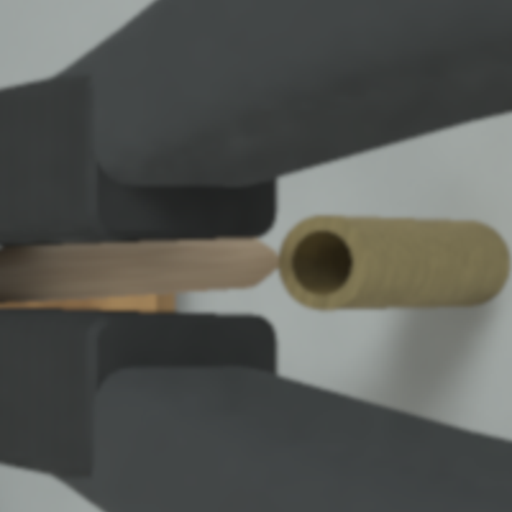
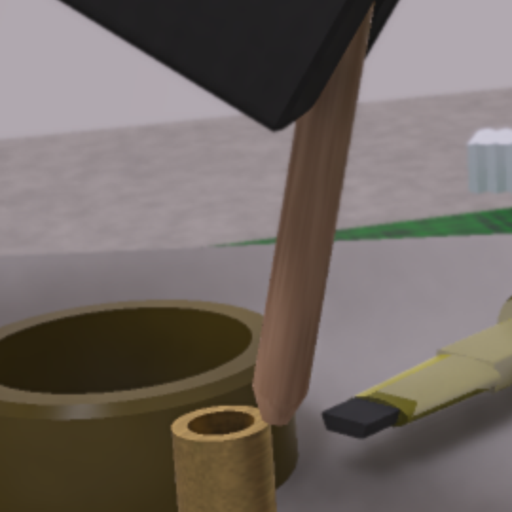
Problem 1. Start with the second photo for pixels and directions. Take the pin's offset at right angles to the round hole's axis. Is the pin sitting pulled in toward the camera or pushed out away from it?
Pulled in toward the camera, 2 mm.
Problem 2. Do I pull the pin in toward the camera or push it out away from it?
Push it out away from the camera, 2 mm.
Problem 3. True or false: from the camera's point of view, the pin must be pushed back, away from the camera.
True
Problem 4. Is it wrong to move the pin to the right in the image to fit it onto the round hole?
Yes
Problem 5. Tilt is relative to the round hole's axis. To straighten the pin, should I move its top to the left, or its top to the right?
Top to the left
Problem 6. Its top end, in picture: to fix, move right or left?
left
